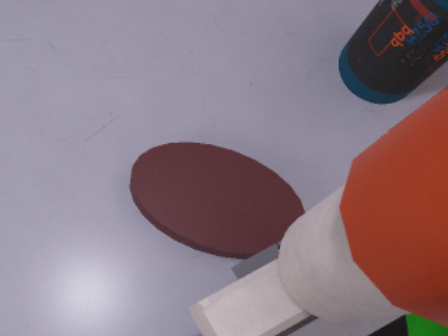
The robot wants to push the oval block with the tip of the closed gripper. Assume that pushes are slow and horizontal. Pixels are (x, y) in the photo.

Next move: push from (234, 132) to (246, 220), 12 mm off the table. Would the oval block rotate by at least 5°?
Yes
